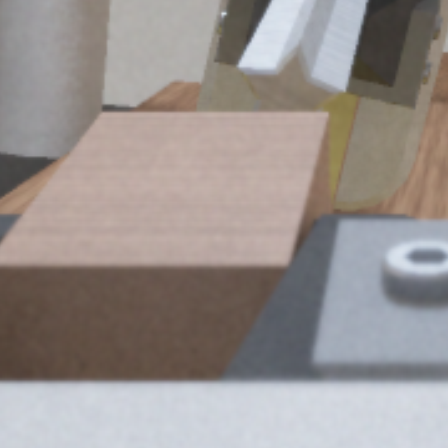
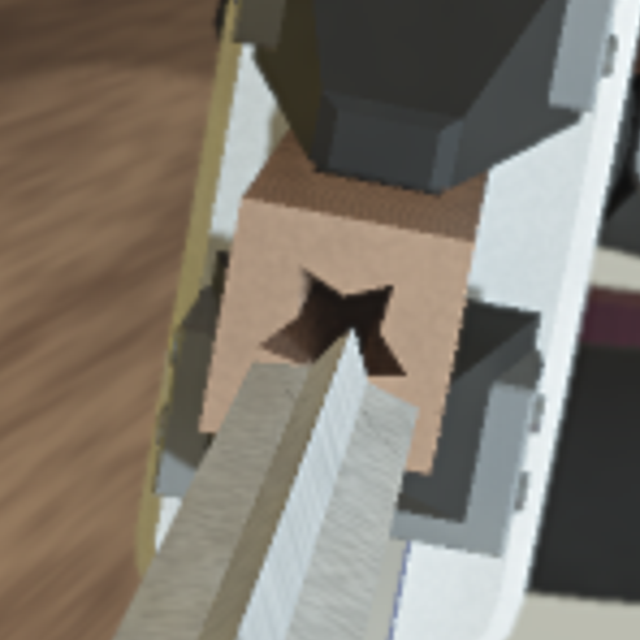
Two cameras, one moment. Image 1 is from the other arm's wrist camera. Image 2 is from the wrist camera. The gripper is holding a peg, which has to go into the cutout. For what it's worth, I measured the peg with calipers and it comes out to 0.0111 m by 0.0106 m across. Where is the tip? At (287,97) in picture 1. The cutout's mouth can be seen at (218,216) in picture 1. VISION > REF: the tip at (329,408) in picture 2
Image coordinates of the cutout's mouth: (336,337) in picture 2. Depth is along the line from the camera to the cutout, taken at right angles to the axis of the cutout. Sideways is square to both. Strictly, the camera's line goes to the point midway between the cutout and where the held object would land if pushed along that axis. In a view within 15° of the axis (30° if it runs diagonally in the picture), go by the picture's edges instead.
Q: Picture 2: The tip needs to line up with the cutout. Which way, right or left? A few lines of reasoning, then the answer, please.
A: Tip at (329,408), cutout at (336,337)
Gap along the axis ≈ 29.0 mm
Pushed straight in, it lands at (365,308)
Its miss has a component of 30.2 px right
Scale that way ≈ 13.22 px/mm
Offset = 30.2 / 13.22 = 2.3 mm
Answer: left
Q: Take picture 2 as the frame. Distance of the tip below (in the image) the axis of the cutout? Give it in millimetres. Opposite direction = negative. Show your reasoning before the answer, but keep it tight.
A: Tip at (329,408), cutout at (336,337)
Gap along the axis ≈ 29.0 mm
Pushed straight in, it lands at (365,308)
Its miss has a component of 29.1 px up in the image
Scale that way ≈ 12.84 px/mm
Offset = 29.1 / 12.84 = 2.3 mm
Answer: -2.3
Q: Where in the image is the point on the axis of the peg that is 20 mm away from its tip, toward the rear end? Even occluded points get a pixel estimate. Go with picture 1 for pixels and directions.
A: (305,48)
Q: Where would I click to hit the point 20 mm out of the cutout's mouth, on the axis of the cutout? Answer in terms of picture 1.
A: (249,141)
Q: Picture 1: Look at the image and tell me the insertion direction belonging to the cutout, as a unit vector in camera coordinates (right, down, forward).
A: [0.00, 0.20, -0.98]
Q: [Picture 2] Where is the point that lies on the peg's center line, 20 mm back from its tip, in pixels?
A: (296,500)
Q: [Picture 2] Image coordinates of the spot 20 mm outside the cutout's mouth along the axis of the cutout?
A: (309,406)
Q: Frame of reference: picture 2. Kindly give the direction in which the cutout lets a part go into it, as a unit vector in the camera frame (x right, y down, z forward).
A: [-0.03, -0.19, 0.98]
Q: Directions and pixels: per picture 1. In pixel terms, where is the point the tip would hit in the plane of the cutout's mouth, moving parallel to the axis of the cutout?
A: (250,195)
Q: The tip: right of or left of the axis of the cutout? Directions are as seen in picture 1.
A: right
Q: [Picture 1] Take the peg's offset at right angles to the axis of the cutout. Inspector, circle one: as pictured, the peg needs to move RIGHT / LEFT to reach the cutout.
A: Left
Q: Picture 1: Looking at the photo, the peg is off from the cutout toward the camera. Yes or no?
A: Yes
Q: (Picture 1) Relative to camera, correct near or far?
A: Far
